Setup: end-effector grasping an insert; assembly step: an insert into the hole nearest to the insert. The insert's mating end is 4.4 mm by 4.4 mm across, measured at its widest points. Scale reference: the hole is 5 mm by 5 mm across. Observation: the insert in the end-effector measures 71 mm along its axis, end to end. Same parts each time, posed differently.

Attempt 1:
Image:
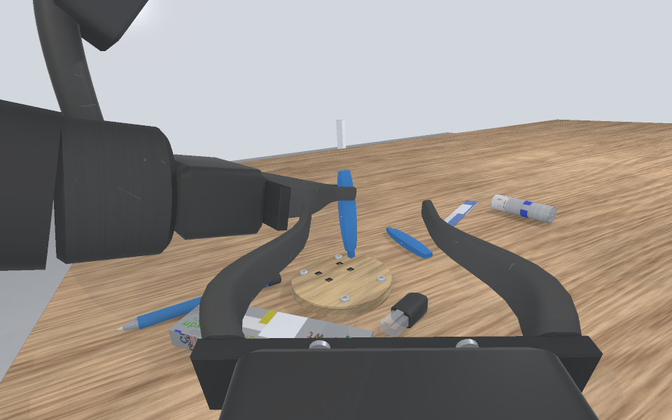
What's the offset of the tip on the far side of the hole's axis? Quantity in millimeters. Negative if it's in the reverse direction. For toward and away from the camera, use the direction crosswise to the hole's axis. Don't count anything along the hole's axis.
+1.9

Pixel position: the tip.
[351, 257]

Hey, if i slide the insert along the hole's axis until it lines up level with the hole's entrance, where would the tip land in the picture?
[351, 268]

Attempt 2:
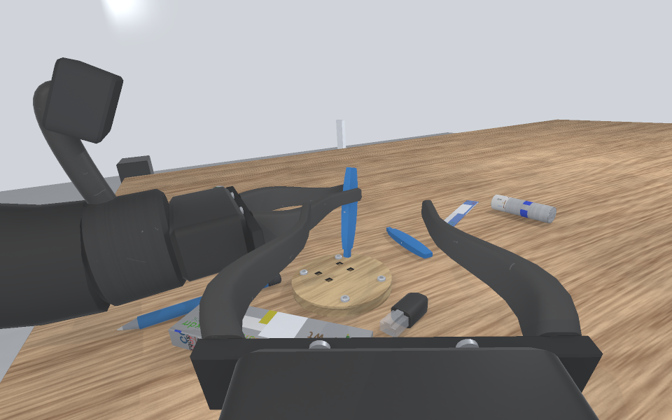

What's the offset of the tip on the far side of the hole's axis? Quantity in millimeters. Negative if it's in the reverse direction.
-1.6

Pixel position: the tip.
[347, 257]

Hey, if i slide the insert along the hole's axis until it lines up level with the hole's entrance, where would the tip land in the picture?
[347, 270]

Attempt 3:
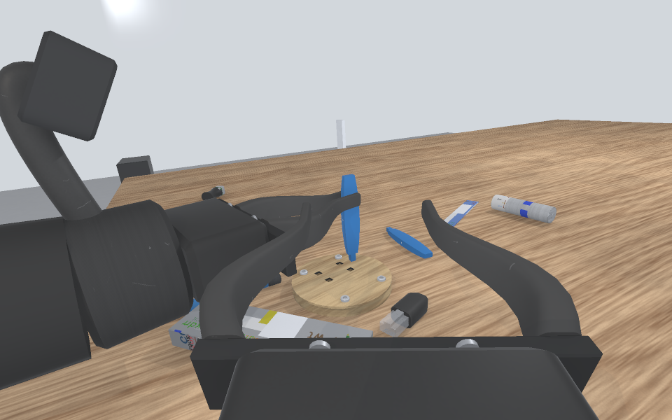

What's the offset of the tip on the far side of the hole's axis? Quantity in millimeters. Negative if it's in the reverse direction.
+2.6

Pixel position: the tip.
[352, 260]

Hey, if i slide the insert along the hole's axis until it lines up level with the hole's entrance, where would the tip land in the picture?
[352, 267]

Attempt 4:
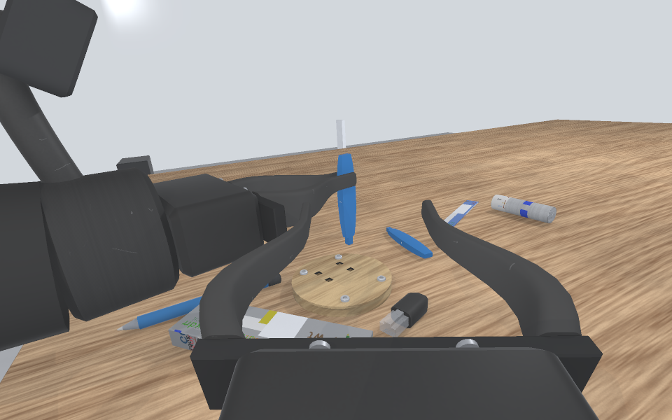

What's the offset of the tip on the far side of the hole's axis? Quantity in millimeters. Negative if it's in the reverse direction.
0.0

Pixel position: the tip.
[349, 243]

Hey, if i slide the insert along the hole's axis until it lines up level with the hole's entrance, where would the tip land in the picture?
[350, 269]

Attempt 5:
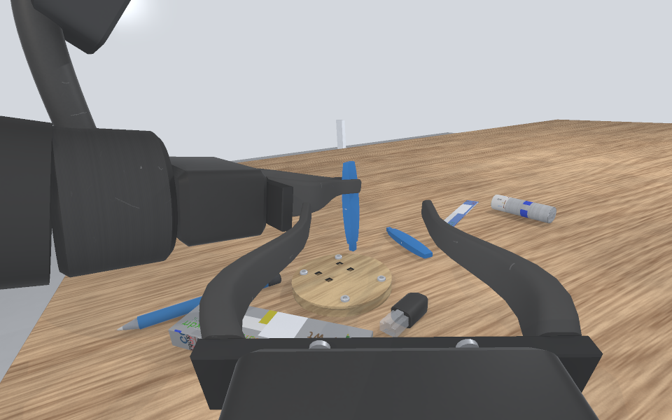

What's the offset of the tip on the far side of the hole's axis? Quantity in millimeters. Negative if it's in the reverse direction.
+0.4

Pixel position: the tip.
[352, 250]

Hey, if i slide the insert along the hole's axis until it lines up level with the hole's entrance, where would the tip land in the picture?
[353, 269]

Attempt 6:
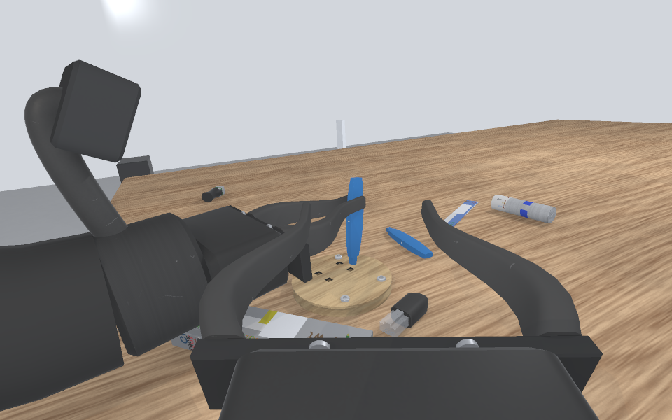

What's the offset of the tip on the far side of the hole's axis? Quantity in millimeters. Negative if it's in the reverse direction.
+2.8

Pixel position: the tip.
[352, 264]

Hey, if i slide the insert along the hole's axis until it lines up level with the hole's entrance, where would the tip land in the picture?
[353, 267]

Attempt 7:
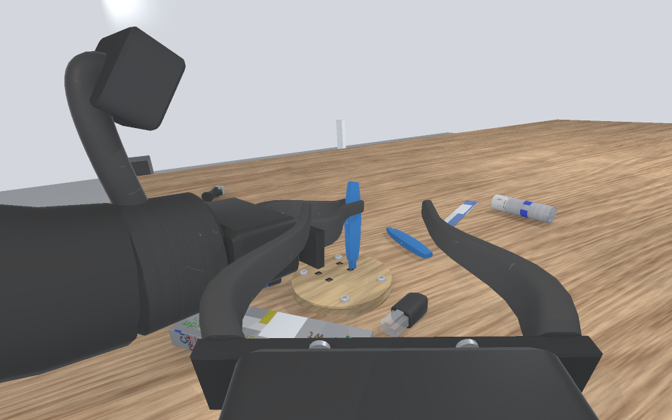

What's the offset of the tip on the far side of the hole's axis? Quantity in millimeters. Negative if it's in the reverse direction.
-2.0

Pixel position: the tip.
[352, 268]

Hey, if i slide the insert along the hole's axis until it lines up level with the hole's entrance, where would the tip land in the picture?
[352, 270]

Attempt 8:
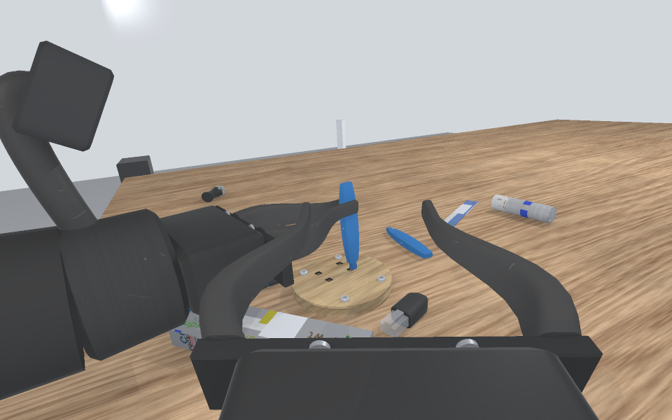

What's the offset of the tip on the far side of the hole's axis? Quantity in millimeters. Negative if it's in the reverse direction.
-2.5

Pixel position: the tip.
[353, 268]

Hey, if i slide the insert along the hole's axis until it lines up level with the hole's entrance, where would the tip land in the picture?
[353, 270]
